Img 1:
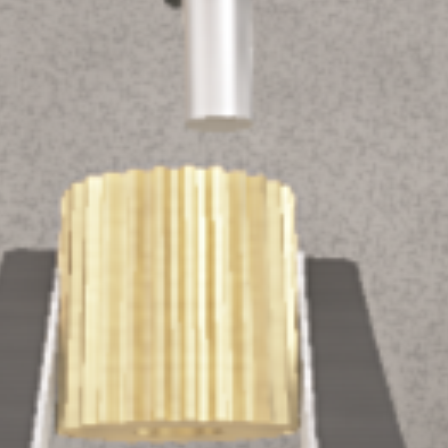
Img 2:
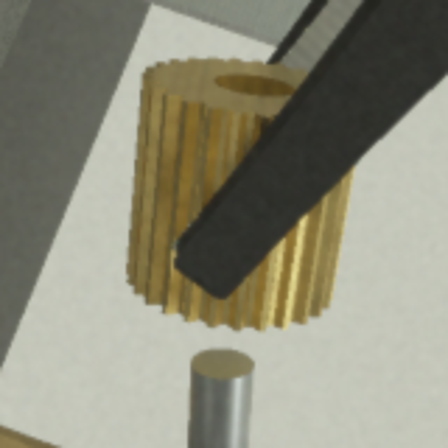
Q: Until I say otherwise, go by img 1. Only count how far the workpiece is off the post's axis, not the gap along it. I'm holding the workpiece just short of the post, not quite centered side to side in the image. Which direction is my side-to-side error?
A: Leftward.

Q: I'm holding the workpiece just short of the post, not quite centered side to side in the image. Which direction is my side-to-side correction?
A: Rightward.

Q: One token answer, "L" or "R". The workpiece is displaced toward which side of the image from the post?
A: L

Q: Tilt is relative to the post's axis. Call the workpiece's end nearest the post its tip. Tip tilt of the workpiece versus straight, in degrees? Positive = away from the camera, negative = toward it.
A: +3.6°

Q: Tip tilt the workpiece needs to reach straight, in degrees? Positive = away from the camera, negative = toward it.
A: -3.6°
